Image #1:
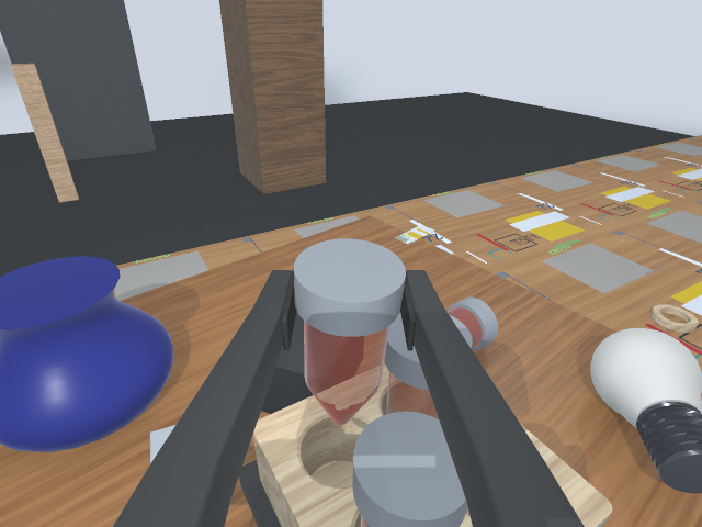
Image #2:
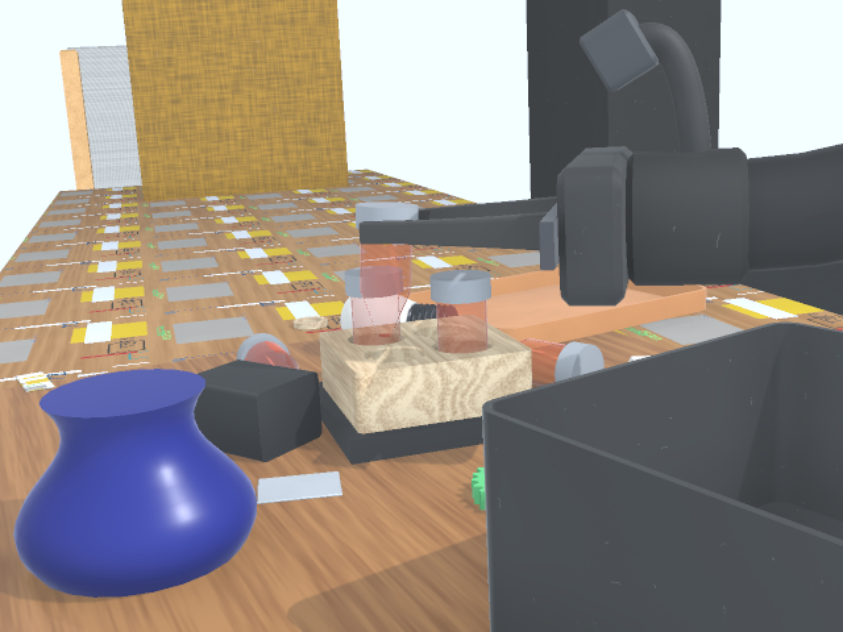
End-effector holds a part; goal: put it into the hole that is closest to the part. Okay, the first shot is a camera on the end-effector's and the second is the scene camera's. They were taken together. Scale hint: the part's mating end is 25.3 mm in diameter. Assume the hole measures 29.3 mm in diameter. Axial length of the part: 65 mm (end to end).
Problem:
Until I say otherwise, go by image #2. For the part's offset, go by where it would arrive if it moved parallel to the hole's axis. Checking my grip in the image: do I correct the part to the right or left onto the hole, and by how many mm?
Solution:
Right, 4.9 mm

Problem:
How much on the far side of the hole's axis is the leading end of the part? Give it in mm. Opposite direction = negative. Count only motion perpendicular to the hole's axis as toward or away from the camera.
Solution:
1.1

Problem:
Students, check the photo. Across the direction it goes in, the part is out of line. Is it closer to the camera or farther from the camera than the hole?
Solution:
Farther

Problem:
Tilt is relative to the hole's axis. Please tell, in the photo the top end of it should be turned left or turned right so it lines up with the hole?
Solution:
left

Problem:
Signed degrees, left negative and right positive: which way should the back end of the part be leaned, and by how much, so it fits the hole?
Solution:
-4°

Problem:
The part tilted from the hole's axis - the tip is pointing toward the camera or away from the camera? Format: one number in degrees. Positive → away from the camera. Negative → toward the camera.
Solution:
-1

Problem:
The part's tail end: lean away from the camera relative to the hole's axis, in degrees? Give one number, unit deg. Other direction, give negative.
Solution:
1
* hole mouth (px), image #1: [341, 446]
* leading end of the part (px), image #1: [340, 417]
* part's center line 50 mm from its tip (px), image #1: [347, 309]
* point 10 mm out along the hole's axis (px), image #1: [341, 427]
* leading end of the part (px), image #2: [384, 335]
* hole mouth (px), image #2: [395, 353]
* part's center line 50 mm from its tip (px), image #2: [386, 235]
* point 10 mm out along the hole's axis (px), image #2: [394, 334]
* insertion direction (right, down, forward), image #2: [0.05, 0.97, 0.23]
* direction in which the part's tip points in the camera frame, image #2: [-0.03, 0.98, 0.20]
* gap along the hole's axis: 9.4 mm
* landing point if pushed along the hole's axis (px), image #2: [385, 353]
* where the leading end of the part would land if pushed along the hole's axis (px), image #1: [340, 434]

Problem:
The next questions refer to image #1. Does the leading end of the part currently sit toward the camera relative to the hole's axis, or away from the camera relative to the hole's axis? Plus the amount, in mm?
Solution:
away, 5.1 mm

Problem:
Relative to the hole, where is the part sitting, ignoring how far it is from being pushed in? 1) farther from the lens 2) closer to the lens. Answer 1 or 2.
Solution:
1
